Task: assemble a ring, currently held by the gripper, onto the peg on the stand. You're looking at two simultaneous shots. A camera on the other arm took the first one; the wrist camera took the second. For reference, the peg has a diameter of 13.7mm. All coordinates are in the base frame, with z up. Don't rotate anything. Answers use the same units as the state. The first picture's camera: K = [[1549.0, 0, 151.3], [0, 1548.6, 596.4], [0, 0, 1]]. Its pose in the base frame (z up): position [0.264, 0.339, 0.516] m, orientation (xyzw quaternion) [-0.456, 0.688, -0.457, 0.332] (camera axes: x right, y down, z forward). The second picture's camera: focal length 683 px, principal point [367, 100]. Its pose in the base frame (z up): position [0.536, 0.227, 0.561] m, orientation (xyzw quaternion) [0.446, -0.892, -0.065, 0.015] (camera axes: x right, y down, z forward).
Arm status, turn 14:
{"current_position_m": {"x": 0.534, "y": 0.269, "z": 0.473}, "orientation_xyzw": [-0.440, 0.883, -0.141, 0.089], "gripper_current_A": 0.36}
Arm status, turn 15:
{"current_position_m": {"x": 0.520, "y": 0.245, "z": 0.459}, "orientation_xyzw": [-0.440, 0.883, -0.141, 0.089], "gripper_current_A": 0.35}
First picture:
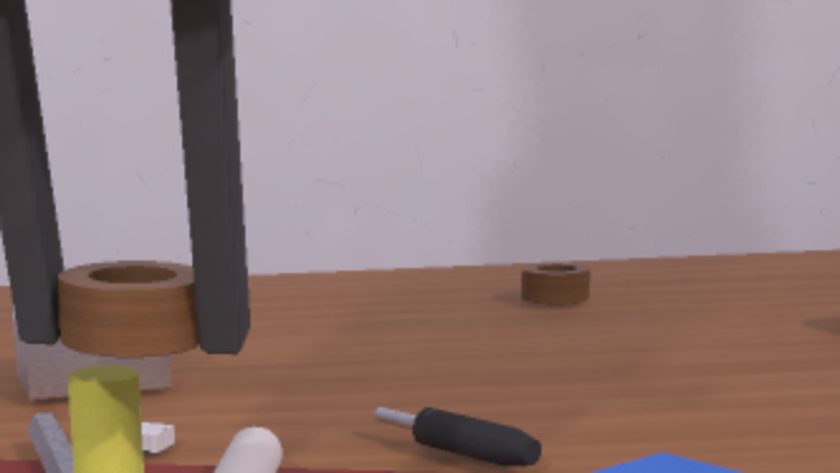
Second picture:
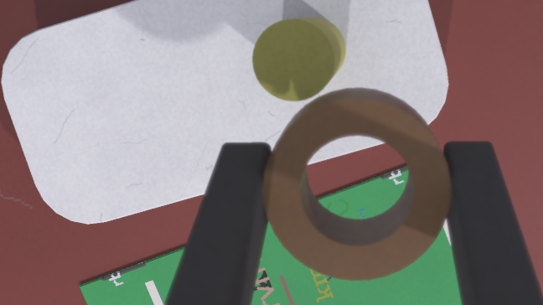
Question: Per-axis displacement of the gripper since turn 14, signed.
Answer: {"x": -0.014, "y": -0.024, "z": -0.014}
